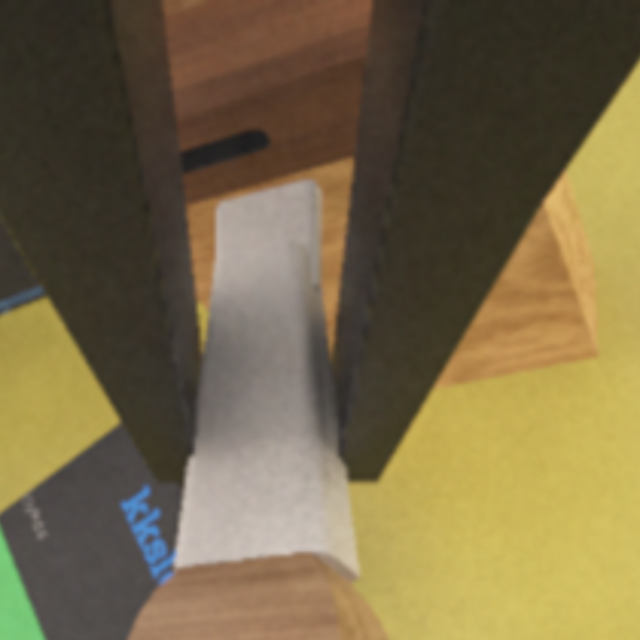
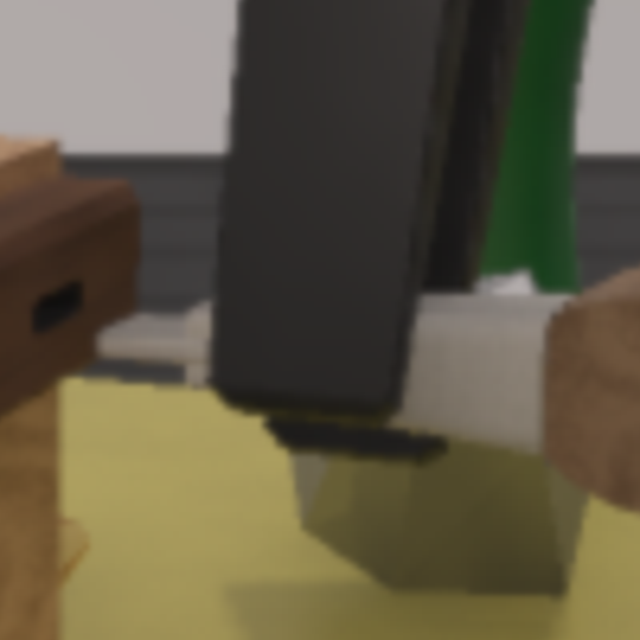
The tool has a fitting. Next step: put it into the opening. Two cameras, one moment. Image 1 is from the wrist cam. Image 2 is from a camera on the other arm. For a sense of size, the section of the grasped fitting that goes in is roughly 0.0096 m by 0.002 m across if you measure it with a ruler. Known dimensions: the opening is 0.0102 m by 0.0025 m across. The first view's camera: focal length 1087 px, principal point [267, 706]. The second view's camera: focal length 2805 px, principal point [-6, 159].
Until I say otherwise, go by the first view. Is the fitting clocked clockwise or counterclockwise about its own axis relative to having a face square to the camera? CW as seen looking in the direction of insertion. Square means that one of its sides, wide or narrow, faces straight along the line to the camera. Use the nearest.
counterclockwise
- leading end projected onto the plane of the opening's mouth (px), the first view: [267, 159]
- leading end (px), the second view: [120, 334]
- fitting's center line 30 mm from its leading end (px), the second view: [504, 368]
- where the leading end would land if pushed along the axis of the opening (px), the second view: [76, 331]

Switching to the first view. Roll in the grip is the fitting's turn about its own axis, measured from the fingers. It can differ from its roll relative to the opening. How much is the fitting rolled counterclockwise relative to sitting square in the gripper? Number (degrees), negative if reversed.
23
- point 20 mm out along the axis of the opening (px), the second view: [310, 328]
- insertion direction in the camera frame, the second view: [-0.92, -0.06, 0.38]

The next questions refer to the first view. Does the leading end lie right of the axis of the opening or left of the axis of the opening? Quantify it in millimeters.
right, 4.8 mm
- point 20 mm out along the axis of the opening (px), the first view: [211, 368]
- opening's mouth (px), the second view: [57, 306]
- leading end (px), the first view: [267, 196]

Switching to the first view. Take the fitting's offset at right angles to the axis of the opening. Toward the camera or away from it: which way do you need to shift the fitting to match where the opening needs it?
Toward
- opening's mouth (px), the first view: [213, 153]

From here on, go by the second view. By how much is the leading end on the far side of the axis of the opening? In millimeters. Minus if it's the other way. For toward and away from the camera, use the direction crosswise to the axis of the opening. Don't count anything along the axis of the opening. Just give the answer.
4.5
